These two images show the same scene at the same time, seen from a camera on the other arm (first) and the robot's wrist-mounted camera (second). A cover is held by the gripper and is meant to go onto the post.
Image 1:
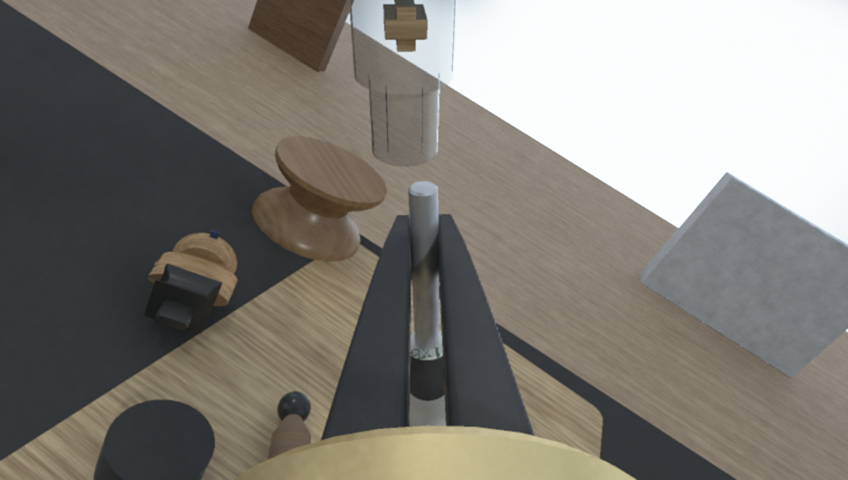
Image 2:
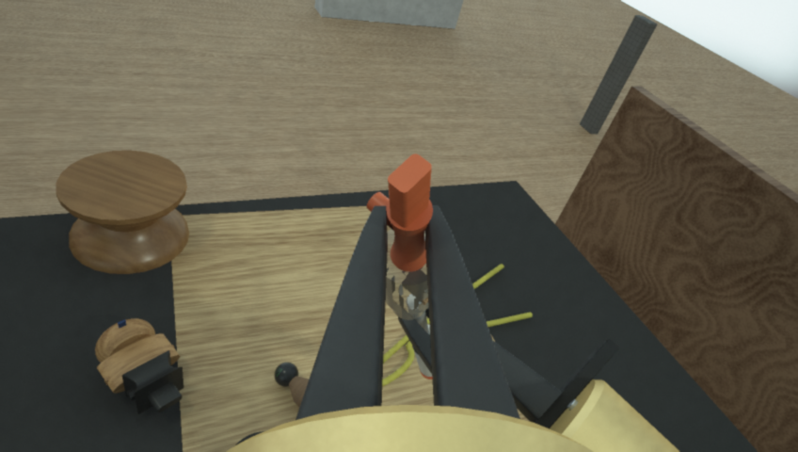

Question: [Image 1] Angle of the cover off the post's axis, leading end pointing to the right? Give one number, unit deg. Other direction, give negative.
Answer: -2

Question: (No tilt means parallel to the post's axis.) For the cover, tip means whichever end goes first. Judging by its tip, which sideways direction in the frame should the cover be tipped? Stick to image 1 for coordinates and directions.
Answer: Right

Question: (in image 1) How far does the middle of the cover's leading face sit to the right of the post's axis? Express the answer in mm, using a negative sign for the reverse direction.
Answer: -4.1

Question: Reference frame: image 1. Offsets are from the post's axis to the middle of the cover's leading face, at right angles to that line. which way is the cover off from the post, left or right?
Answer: left

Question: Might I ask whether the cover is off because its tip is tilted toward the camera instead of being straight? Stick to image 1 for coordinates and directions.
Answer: No

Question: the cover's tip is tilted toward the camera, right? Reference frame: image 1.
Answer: no

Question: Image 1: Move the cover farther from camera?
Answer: Yes

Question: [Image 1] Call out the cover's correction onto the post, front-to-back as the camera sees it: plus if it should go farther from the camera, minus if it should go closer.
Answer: +2.1 mm
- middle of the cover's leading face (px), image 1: (404, 150)
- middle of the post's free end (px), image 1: (423, 186)
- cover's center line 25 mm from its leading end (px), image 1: (403, 42)
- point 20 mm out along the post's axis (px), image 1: (420, 108)
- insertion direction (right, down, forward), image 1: [0.02, 0.84, 0.54]
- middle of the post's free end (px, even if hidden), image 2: (414, 300)
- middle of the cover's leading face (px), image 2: (409, 301)
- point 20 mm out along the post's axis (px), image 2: (410, 283)
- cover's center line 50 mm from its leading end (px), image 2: (409, 255)
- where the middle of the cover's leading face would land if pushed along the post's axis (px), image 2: (411, 310)
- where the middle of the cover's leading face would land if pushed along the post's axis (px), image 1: (406, 191)

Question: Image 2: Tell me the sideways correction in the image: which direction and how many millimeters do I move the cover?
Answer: Right, 2.3 mm
